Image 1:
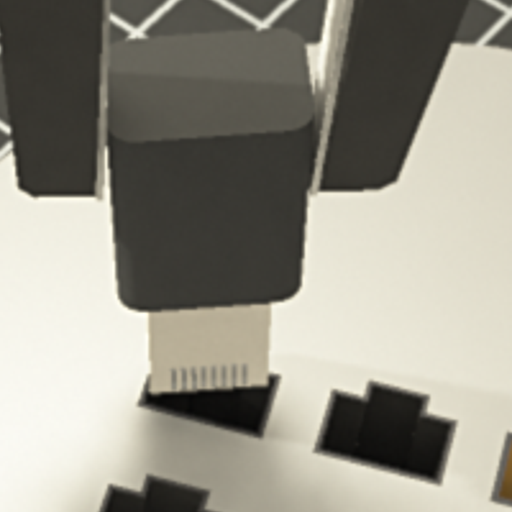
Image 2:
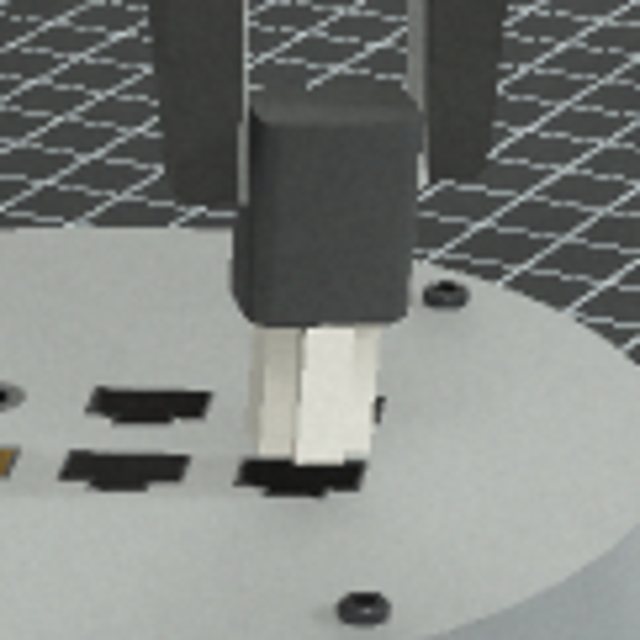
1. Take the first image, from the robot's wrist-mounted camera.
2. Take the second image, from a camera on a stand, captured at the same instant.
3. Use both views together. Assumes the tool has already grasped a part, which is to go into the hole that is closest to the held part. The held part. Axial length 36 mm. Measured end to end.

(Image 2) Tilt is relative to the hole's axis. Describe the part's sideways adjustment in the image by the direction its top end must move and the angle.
Left, 4°

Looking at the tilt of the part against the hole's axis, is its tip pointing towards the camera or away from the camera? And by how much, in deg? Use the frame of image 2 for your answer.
0 degrees

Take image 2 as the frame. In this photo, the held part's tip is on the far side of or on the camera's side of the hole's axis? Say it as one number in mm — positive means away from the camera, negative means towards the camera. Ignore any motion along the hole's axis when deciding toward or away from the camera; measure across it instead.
-1

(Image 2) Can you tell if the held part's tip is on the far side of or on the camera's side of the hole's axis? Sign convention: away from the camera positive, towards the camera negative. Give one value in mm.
-1

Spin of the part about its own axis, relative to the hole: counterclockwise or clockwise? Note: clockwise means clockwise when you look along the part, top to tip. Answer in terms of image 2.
counterclockwise

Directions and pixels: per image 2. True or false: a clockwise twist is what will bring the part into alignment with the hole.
True
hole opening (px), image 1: [209, 390]
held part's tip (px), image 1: [206, 363]
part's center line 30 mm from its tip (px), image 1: [206, 142]
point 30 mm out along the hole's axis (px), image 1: [234, 183]
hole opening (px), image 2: [300, 473]
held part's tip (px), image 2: [307, 443]
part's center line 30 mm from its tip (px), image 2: [328, 166]
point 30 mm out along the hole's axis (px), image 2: [300, 198]
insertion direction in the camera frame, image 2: [0.05, 0.88, 0.47]
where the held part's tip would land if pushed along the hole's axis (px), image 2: [307, 476]
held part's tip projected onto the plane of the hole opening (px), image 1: [204, 385]
